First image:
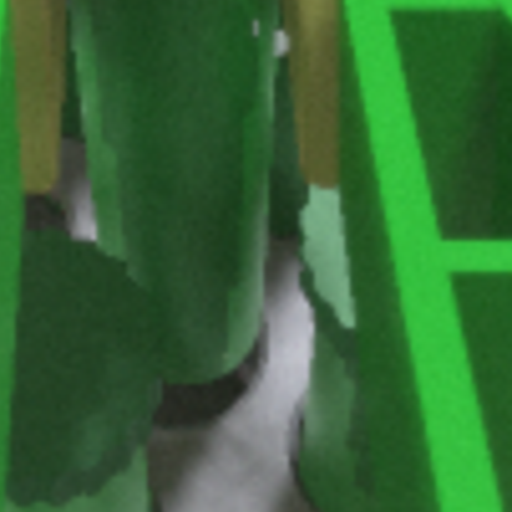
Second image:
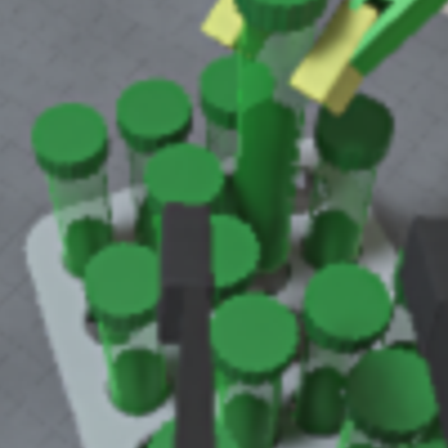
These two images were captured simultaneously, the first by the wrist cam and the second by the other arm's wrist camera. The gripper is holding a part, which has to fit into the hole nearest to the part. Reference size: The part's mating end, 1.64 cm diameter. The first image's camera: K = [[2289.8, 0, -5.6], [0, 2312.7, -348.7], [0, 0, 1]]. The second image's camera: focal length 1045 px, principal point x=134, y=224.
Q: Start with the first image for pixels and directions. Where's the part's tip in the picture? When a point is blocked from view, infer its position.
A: x=183, y=308

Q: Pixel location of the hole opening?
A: x=179, y=339

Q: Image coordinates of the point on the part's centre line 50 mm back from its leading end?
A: x=177, y=117

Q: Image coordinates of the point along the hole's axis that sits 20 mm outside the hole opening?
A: x=177, y=277

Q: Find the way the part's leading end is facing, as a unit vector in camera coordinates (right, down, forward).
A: [0.08, 0.56, 0.82]

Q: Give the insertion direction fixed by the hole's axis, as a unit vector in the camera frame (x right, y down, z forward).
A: [0.08, 0.56, 0.83]

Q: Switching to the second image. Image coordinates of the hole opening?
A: x=259, y=271

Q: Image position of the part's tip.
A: x=259, y=252

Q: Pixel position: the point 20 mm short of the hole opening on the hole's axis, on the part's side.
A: x=262, y=237

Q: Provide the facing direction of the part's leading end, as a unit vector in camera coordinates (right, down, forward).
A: [0.06, 0.54, 0.84]

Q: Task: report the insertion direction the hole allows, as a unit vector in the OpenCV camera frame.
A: [0.06, 0.54, 0.84]

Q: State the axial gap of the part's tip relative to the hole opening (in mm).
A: 10.6 mm

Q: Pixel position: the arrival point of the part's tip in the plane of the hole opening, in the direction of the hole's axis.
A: x=258, y=270

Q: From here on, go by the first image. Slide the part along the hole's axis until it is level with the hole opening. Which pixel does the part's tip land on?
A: x=184, y=340
